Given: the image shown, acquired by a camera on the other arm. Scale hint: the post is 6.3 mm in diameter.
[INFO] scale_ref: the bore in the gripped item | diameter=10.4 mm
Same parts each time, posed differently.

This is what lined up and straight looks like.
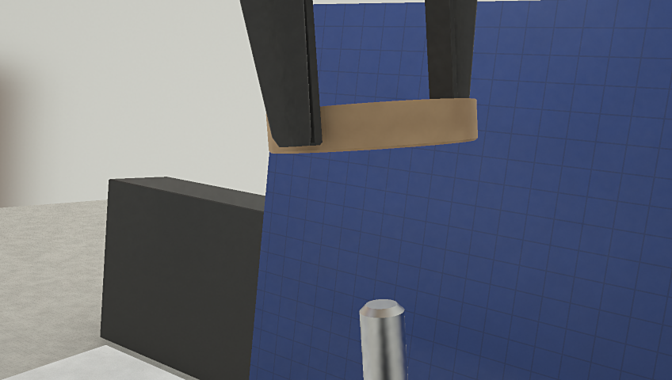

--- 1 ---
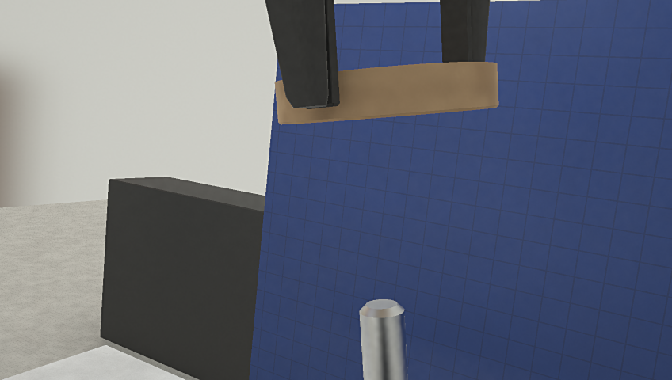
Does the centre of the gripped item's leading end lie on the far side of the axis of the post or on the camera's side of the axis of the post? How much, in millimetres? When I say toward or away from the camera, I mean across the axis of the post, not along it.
3.4 mm to the camera's side
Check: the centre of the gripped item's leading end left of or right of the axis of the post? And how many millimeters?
2.2 mm right

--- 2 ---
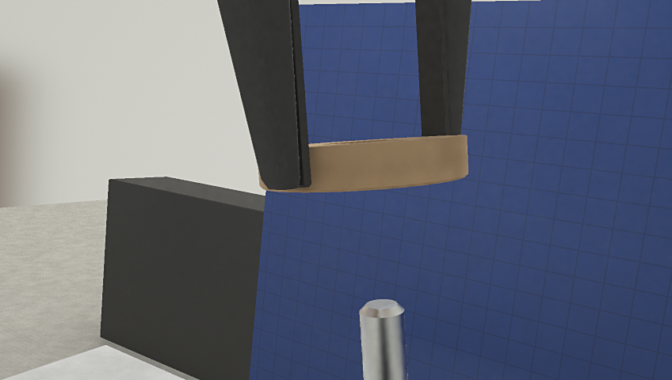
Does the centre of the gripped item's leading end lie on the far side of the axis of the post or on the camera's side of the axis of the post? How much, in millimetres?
0.6 mm to the camera's side
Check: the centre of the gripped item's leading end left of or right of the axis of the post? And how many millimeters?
1.5 mm left

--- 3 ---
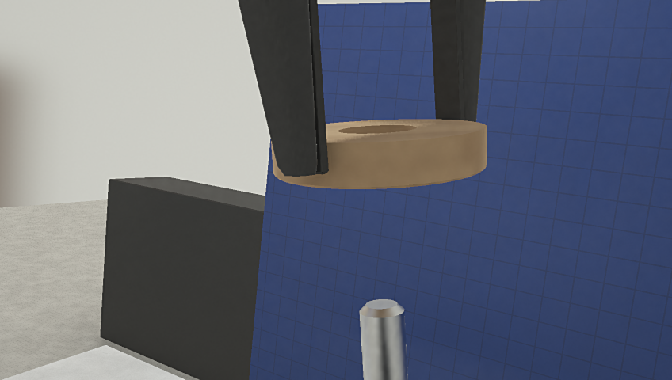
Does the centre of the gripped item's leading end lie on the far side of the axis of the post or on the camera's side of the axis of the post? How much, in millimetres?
1.6 mm to the camera's side
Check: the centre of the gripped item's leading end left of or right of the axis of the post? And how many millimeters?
0.7 mm right

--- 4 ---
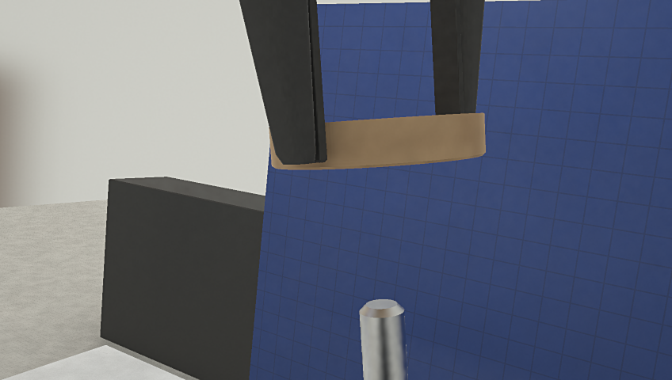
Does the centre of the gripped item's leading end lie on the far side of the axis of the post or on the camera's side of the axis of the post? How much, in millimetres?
1.9 mm to the camera's side
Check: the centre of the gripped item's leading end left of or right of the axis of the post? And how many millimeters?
0.6 mm right

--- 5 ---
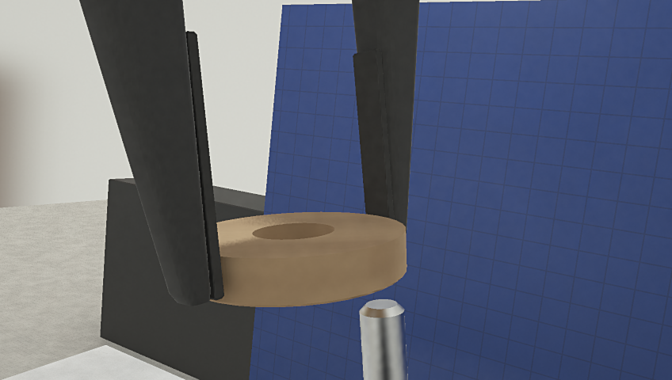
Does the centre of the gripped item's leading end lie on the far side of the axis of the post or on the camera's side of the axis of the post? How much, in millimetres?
7.0 mm to the camera's side
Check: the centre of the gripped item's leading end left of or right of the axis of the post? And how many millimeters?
11.1 mm left

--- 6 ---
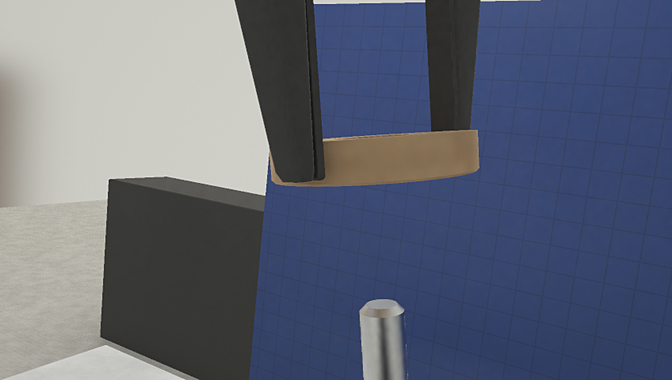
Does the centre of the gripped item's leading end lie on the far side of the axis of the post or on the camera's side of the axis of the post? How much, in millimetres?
0.2 mm to the far side
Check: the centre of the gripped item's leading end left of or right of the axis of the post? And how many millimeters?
0.0 mm

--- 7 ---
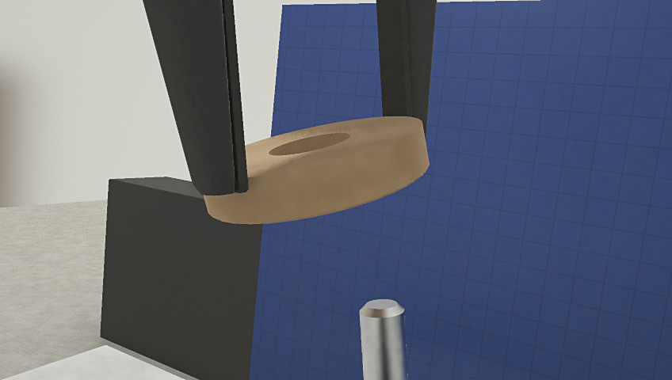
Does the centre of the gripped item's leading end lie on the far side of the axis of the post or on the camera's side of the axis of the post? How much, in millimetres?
6.5 mm to the camera's side
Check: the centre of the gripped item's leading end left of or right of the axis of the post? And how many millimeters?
7.3 mm left
